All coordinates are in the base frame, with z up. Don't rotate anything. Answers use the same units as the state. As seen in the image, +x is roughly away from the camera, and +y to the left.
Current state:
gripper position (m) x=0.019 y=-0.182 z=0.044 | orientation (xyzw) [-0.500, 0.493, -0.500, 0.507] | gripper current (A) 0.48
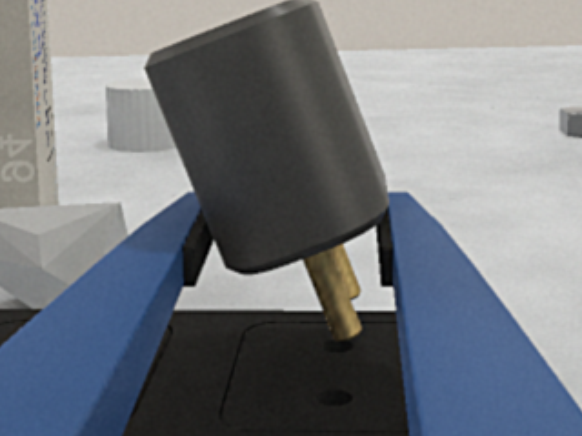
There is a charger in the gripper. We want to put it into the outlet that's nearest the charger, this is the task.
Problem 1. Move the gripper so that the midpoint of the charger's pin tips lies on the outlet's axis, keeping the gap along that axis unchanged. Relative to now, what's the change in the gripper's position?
x=-0.002 y=0.002 z=0.000
